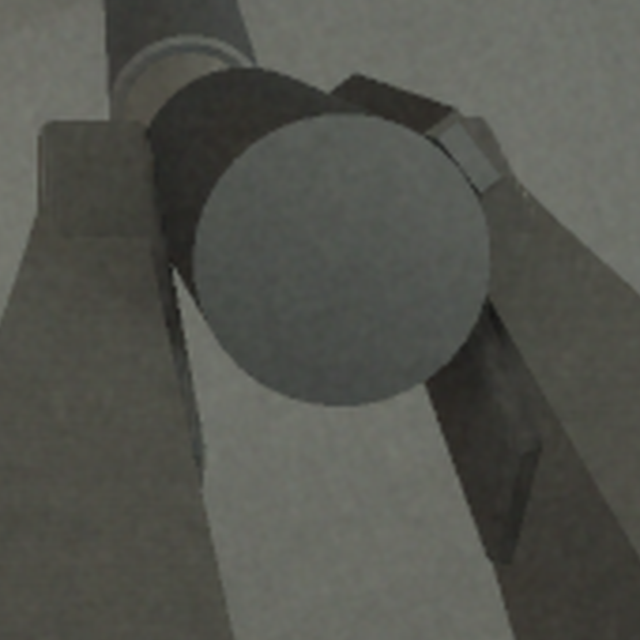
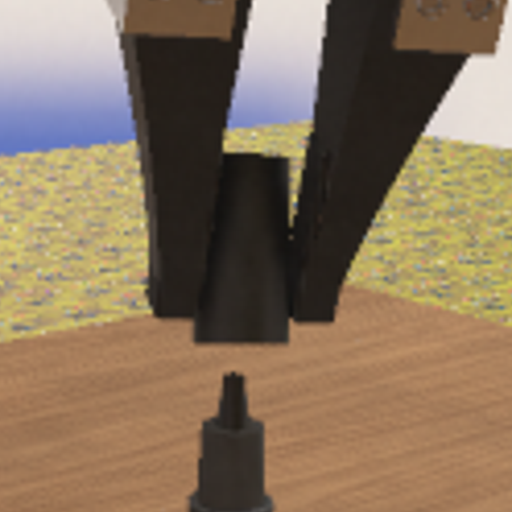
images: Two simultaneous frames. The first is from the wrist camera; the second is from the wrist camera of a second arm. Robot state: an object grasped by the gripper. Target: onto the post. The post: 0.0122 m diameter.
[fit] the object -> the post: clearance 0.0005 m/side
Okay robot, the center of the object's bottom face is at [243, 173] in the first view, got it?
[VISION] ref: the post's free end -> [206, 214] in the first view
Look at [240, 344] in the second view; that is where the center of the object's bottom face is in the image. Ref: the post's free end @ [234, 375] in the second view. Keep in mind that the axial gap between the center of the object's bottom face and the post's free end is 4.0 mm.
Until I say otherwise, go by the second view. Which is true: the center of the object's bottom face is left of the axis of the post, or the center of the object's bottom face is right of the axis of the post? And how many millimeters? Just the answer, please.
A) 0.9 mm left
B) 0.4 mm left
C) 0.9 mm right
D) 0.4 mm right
C
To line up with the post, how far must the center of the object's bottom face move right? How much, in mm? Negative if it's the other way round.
-0.9
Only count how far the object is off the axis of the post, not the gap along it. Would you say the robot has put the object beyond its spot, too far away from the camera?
Yes
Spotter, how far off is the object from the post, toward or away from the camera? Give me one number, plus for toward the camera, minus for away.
-5.9 mm
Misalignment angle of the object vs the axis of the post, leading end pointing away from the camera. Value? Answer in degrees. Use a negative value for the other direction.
-16
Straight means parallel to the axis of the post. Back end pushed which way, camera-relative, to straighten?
Toward the camera.
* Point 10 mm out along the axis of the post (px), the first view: [216, 271]
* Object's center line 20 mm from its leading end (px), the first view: [295, 219]
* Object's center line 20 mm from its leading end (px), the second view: [242, 232]
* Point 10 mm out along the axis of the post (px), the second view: [235, 320]
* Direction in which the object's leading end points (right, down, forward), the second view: [-0.02, 1.00, -0.01]
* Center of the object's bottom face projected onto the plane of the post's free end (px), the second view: [239, 366]
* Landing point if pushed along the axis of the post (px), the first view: [239, 153]
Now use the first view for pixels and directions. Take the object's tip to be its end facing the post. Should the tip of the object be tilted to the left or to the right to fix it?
The tip should be tilted to the right.
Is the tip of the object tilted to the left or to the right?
The tip is tilted to the left.
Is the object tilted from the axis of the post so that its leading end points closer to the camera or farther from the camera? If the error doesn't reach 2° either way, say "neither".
Farther
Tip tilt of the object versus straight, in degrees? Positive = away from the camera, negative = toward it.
+14°
